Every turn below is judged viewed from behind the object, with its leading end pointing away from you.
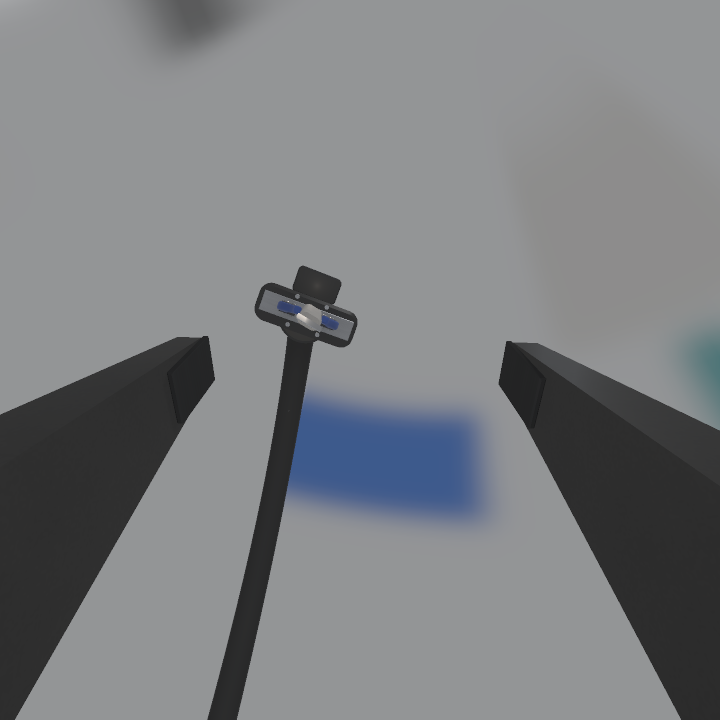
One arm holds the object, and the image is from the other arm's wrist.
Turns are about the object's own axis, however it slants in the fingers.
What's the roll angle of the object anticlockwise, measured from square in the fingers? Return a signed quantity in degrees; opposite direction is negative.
11
